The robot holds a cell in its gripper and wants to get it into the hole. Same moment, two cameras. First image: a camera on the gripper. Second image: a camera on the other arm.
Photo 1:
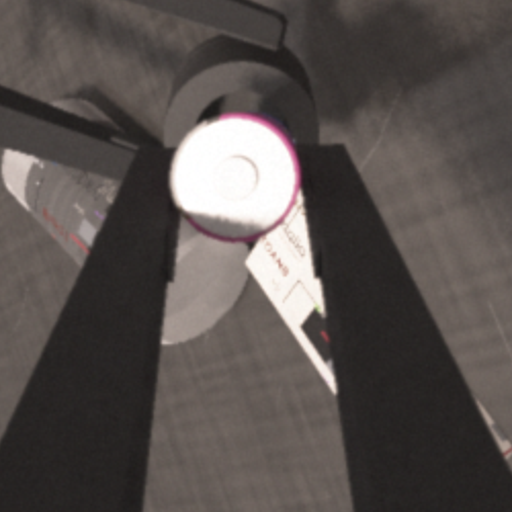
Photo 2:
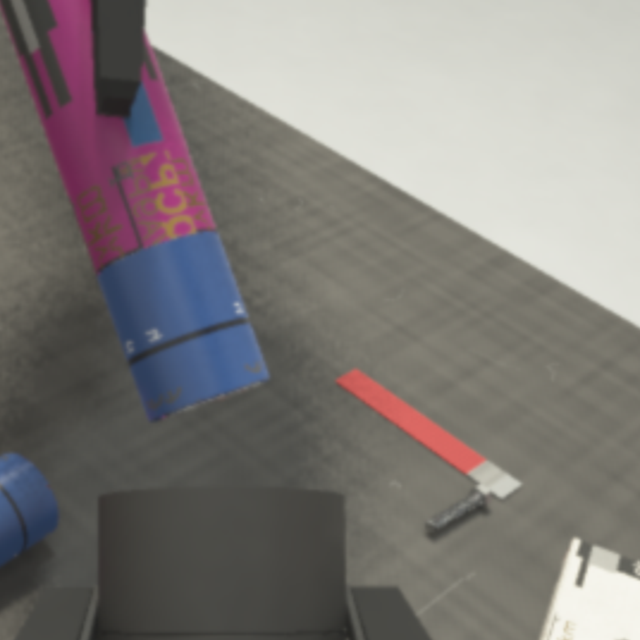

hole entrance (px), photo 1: (241, 136)
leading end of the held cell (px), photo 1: (252, 156)
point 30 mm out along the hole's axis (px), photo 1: (243, 195)
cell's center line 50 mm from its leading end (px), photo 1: (240, 171)
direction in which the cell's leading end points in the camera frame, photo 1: [0.01, 0.05, 1.00]
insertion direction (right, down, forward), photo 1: [-0.04, -0.31, 0.95]
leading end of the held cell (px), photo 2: (210, 402)
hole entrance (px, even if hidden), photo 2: (221, 497)
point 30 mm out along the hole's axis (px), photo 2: (220, 287)
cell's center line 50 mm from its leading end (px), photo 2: (90, 68)
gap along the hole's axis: 13.8 mm
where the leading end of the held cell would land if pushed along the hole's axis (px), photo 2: (210, 498)
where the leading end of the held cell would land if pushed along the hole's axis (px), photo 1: (251, 131)
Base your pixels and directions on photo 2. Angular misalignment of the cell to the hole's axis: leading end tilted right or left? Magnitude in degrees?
right, 20 degrees
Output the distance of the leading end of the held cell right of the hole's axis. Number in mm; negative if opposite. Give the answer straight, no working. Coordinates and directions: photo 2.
-1.6
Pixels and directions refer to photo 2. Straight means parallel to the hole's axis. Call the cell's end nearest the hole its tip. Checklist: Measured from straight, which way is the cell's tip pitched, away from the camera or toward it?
The tip is pitched 8° away from the camera.
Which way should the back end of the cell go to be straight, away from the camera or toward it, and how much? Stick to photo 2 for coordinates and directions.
Away from the camera, 8 degrees.
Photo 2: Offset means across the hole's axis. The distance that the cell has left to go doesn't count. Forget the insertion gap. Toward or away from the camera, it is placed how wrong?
Too far away from the camera
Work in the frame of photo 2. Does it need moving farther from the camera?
No.
